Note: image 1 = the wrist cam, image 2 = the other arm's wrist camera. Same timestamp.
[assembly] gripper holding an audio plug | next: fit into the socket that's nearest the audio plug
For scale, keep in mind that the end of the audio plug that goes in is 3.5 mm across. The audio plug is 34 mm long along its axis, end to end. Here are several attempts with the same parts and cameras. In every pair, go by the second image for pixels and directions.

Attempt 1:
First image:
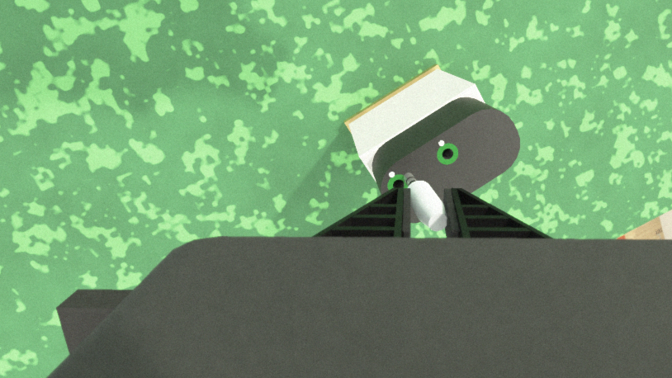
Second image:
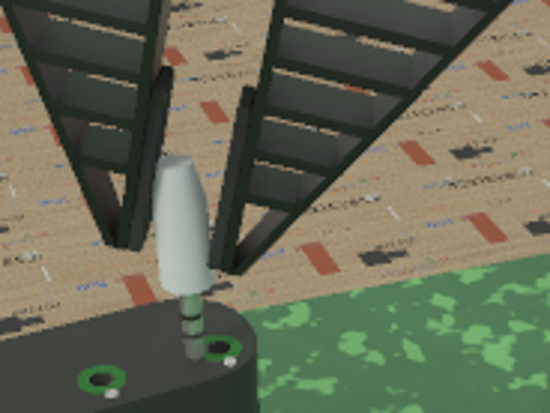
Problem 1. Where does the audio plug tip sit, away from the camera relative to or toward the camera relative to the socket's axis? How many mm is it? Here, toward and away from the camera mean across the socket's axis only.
toward, 2.4 mm

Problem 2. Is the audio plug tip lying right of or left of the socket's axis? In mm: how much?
left, 3.8 mm

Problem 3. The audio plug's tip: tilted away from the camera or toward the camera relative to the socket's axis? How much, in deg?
toward, 2°
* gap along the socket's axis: 0.2 mm

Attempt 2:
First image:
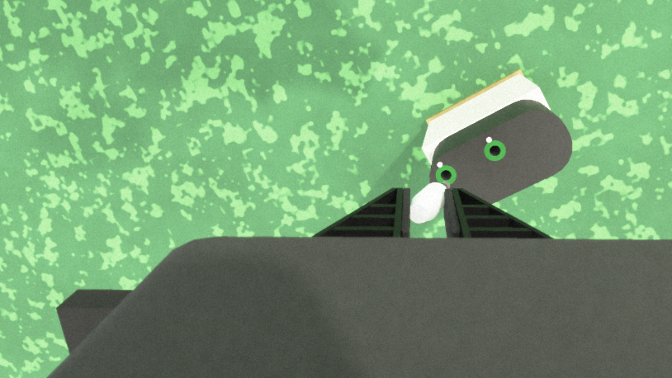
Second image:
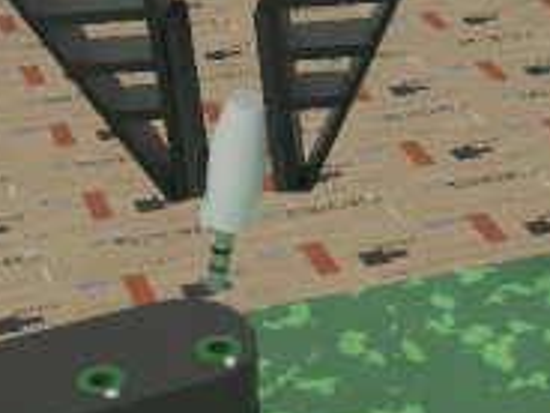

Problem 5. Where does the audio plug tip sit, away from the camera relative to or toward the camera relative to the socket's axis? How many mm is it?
toward, 0.3 mm

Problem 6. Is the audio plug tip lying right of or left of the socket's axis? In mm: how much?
left, 0.2 mm

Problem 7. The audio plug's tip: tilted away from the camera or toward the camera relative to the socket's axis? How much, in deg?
away, 8°
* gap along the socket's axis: 12.1 mm

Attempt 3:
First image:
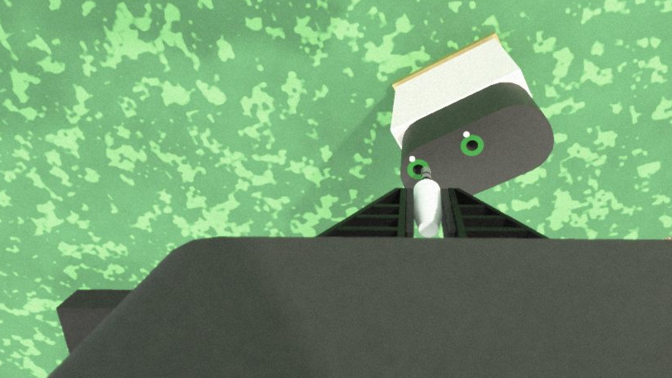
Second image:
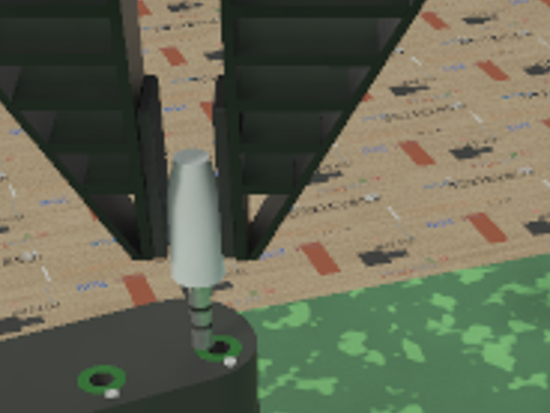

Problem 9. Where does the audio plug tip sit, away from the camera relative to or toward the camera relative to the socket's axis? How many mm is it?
away, 0.4 mm

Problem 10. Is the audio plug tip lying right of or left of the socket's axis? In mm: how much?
left, 2.6 mm

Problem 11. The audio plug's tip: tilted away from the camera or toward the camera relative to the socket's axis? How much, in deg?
0°
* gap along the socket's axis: 0.2 mm

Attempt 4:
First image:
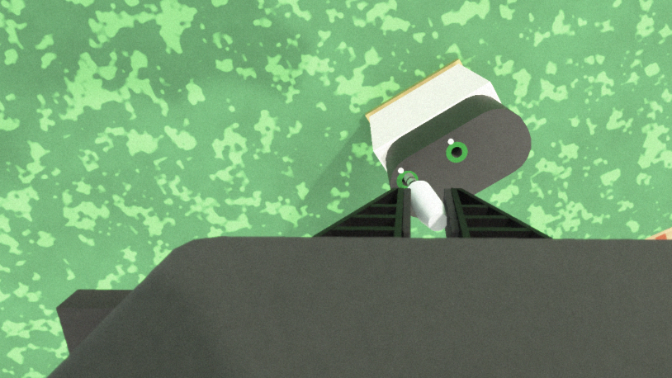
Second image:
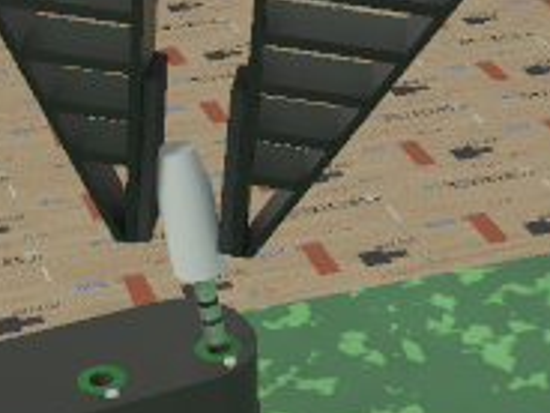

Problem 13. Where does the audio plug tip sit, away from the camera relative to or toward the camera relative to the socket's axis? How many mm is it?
toward, 2.9 mm

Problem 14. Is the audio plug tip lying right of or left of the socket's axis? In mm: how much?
left, 0.3 mm

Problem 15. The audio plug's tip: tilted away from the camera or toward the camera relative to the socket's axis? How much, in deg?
toward, 1°
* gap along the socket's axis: 3.1 mm

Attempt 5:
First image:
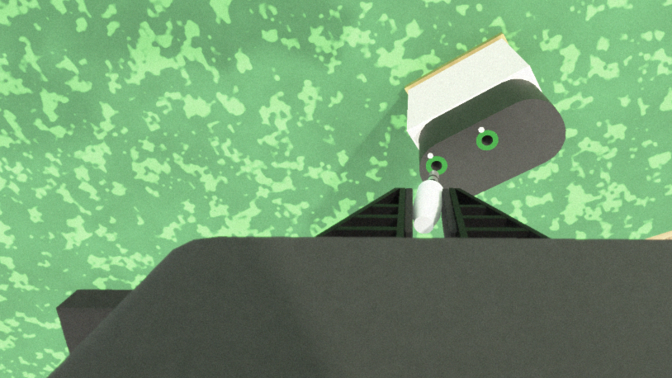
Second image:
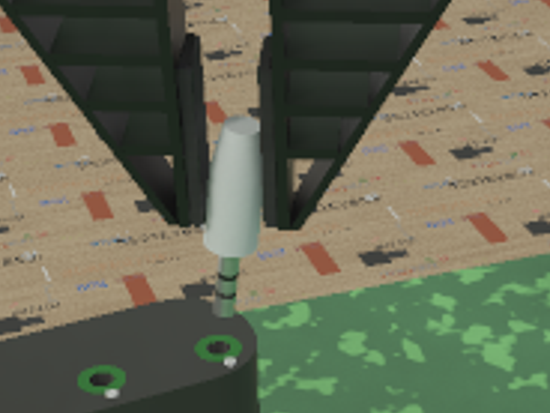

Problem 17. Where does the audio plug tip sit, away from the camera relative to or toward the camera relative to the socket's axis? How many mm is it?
toward, 0.4 mm

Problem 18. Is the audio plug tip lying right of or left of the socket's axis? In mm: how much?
right, 1.1 mm

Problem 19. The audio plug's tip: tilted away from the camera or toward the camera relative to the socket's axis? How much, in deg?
away, 5°
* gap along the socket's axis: 6.9 mm
